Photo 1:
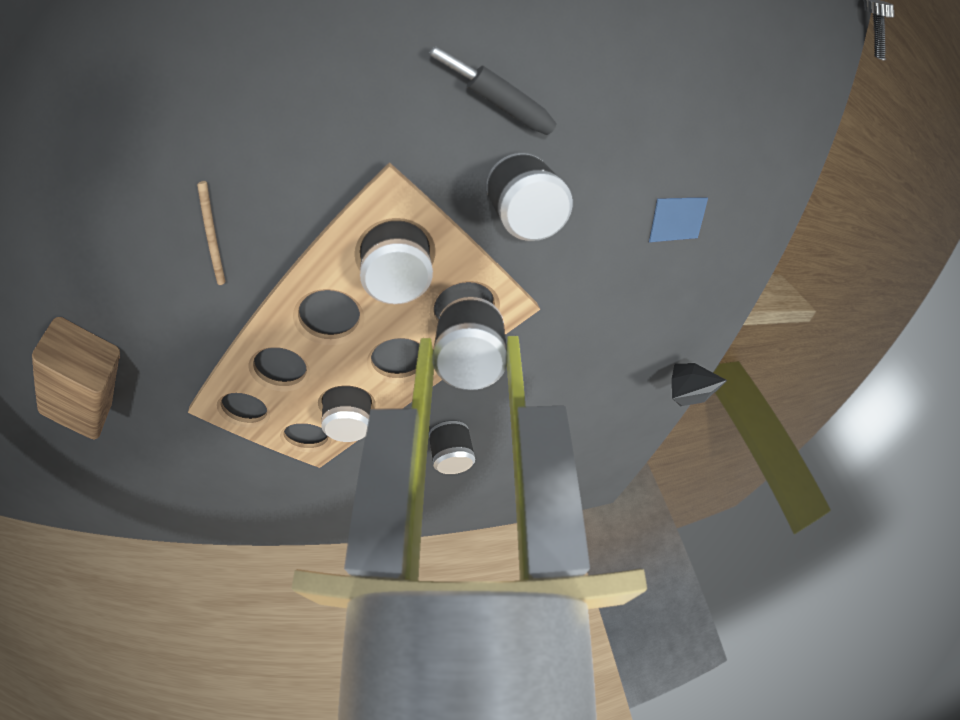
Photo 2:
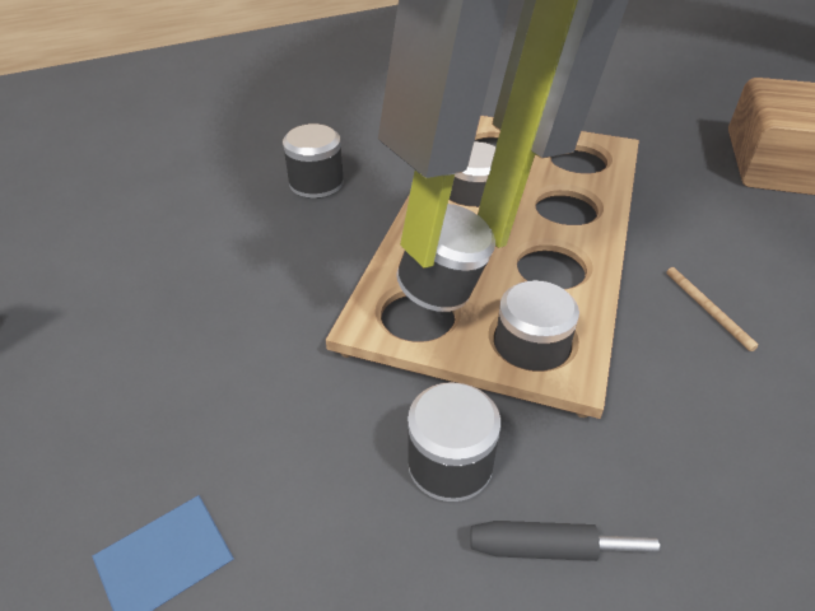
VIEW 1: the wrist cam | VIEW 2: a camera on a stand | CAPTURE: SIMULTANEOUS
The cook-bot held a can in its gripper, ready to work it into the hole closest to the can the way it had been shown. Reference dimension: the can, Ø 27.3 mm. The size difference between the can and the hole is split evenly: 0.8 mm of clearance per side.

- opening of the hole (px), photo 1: (465,310)
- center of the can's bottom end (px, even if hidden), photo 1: (471,324)
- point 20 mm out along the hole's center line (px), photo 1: (473,339)
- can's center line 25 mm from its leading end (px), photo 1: (469,359)
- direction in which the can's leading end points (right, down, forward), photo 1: [0.00, -0.57, 0.82]
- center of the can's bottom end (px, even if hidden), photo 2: (432,285)
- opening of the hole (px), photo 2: (418,310)
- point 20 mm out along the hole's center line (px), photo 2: (418,271)
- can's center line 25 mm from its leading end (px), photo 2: (455,234)
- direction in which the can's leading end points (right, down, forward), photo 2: [-0.27, 0.65, 0.71]
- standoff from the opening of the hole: 19 mm
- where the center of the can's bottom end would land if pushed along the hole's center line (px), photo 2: (431,322)
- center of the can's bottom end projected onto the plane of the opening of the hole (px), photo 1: (463,297)

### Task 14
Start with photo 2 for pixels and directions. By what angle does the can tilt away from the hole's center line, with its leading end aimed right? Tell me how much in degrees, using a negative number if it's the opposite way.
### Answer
-16

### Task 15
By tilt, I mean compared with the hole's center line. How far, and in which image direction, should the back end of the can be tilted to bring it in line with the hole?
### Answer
16° to the left

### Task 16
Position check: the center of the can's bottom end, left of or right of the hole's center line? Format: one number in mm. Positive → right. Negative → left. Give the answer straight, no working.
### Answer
5

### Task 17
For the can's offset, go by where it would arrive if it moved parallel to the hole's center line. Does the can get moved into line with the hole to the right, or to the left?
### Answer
left

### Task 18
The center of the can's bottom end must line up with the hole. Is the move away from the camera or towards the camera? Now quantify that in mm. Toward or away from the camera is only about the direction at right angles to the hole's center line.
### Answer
away, 6 mm

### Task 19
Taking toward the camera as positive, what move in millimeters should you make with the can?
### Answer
-6 mm

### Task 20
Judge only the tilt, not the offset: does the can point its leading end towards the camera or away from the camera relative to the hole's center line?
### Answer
away
